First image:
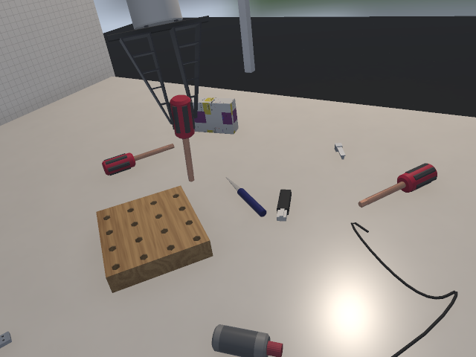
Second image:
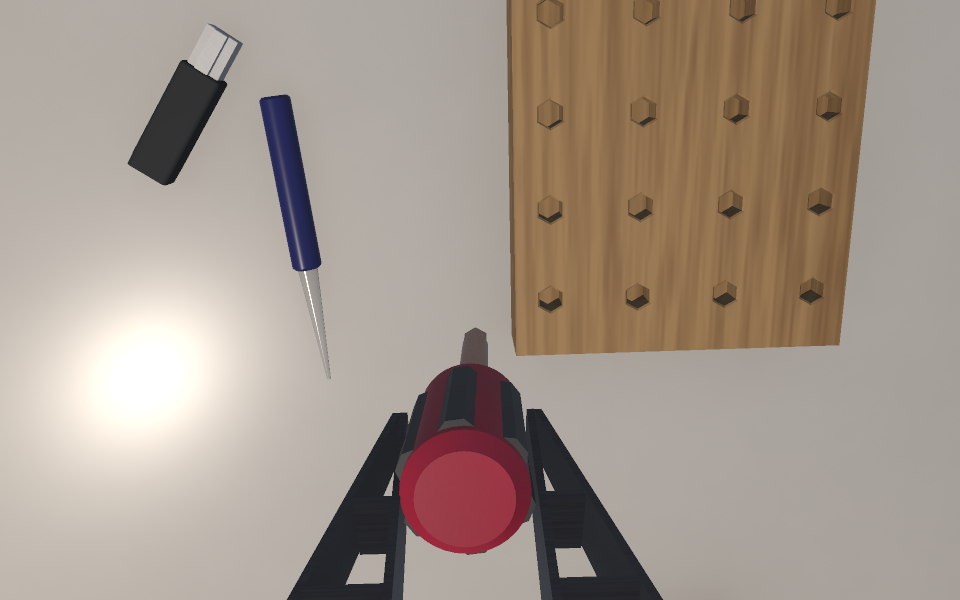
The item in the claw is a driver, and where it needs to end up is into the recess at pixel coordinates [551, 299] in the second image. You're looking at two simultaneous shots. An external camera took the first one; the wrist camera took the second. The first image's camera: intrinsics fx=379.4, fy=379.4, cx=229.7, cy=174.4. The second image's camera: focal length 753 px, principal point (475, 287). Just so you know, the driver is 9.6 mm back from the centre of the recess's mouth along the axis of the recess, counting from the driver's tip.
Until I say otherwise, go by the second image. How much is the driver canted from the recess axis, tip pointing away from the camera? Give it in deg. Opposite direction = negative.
6
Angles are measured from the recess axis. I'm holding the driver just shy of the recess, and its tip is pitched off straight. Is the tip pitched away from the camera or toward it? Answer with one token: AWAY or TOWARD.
AWAY
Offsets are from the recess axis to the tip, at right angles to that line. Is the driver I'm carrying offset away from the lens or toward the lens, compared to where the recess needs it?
It's offset away from the lens.
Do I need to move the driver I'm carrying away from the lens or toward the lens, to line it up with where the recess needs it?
I need to move it toward the lens.
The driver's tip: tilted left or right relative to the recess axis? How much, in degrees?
1° right
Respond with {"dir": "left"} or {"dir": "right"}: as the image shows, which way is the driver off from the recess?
{"dir": "left"}
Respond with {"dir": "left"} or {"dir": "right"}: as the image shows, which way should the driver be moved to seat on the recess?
{"dir": "right"}
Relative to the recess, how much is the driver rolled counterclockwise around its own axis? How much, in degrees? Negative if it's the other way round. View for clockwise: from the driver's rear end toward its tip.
0
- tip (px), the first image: (191, 180)
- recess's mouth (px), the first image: (175, 195)
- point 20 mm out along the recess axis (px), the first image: (172, 183)
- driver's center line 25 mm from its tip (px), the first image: (189, 165)
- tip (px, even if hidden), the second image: (475, 338)
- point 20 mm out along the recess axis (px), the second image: (558, 316)
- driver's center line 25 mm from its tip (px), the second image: (474, 358)
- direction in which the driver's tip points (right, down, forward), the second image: [0.02, -0.17, 0.98]
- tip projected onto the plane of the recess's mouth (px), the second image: (475, 330)
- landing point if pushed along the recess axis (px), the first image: (192, 185)
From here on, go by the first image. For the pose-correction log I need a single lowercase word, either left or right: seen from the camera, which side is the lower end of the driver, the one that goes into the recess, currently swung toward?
left
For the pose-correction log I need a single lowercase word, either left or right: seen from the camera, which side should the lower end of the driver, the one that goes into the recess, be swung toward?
right
